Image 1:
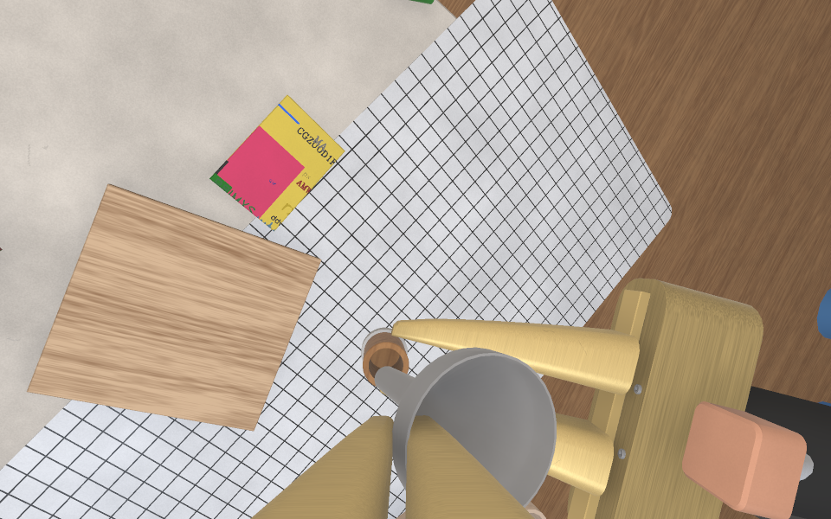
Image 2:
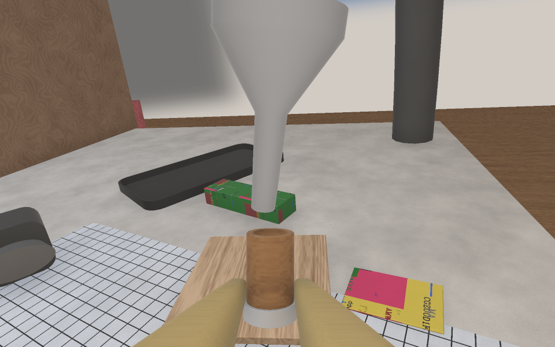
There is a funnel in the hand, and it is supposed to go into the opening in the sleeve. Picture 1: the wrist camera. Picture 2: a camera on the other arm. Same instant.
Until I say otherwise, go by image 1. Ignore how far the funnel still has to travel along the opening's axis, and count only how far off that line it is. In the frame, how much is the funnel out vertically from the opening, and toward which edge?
3.3 mm, toward the bottom edge
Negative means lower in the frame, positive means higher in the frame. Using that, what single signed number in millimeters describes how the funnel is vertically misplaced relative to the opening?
-3.3 mm
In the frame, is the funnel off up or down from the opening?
down
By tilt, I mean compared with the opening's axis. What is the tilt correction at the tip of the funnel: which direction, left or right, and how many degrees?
Right, 19°
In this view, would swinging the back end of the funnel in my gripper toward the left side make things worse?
No
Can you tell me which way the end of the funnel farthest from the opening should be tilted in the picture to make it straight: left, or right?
Left
